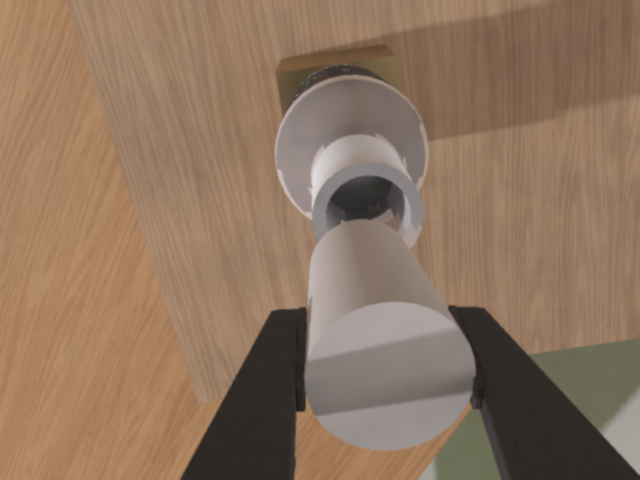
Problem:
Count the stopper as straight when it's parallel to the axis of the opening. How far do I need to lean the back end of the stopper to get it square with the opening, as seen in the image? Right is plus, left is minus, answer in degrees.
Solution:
-2°
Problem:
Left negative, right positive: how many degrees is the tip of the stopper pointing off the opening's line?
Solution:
-2°
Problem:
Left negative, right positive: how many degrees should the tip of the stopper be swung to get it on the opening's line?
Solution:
2°
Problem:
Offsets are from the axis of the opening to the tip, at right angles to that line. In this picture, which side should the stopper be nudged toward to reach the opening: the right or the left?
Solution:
It should be nudged toward the right.
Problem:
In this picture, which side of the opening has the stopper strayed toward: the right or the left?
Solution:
It has strayed toward the left.
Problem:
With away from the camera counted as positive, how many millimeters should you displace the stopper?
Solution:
2.3 mm
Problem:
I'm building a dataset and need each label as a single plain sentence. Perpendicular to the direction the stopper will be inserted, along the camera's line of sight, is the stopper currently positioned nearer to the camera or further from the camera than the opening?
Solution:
It is positioned nearer to the camera.
